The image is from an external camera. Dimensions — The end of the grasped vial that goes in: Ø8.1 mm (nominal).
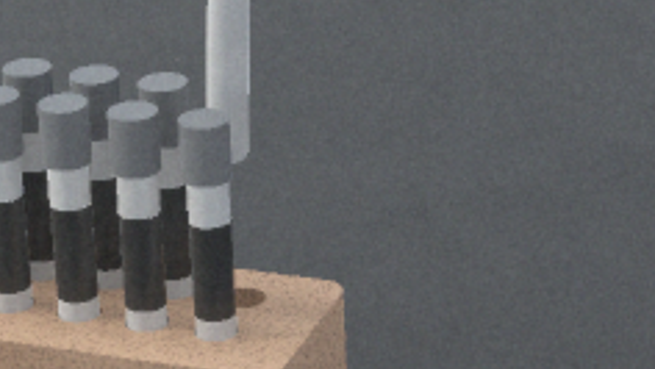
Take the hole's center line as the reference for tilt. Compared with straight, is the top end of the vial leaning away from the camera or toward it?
Toward
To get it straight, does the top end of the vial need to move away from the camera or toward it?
Away
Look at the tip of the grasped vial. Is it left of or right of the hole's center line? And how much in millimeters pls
left, 1.7 mm
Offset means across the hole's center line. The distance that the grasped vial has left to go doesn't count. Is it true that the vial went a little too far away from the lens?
No
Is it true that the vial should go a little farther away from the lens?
Yes
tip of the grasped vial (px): (227, 154)
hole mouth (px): (244, 298)
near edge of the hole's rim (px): (245, 308)
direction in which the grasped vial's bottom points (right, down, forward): [-0.02, 0.89, 0.45]
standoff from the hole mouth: 32.3 mm
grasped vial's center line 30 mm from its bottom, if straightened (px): (218, 10)
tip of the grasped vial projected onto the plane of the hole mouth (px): (236, 303)
